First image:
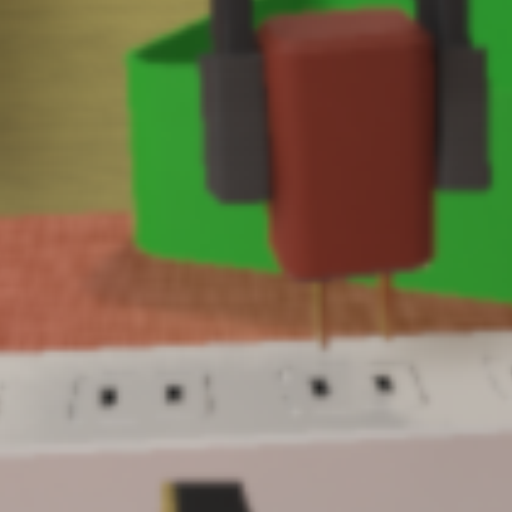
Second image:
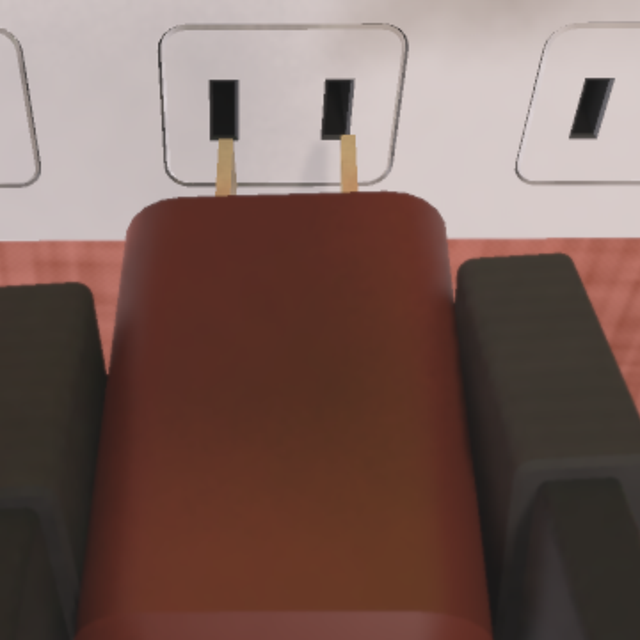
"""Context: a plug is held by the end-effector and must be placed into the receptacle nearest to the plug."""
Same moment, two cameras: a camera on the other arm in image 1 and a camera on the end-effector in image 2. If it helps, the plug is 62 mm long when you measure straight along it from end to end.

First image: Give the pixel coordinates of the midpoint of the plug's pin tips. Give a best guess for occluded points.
(354, 339)

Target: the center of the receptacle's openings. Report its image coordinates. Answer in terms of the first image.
(352, 385)

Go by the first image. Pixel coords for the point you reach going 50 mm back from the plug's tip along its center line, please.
(344, 89)

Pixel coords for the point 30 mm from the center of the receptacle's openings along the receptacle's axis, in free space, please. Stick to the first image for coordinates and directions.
(353, 240)

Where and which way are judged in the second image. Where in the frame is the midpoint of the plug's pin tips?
(287, 158)

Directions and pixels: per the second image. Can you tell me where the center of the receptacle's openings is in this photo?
(280, 110)

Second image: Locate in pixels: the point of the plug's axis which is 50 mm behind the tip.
(284, 567)

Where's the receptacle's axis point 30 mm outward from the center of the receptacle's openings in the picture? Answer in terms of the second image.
(292, 299)

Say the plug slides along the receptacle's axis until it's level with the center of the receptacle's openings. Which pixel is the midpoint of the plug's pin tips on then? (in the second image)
(284, 105)

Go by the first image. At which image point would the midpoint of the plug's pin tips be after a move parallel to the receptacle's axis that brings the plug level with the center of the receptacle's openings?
(353, 384)

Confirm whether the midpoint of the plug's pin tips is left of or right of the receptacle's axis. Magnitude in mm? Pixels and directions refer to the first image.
Right, 0.3 mm

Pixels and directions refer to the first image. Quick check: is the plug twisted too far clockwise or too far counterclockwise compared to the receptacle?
counterclockwise

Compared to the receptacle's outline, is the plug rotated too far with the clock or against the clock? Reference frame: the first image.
against

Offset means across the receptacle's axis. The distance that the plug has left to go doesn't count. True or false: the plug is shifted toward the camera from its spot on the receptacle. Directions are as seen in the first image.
False

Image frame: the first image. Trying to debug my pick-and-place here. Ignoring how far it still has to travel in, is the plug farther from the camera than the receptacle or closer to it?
Farther

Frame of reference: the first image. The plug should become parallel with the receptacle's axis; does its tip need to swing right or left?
Left

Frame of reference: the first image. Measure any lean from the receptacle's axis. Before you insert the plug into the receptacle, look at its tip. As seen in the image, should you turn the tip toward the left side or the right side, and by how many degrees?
The left side, 2 degrees

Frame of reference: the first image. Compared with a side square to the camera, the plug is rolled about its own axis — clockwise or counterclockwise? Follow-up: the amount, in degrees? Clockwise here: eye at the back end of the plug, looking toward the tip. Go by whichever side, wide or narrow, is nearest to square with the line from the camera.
Can't tell exactly from this view: somewhere between 7° counterclockwise and 39° counterclockwise. A closer look or another angle would help.

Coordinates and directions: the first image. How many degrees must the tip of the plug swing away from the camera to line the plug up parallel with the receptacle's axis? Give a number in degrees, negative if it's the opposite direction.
-2

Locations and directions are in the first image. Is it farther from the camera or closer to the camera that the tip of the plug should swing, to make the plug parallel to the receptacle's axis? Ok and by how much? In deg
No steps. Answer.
Closer, 2°
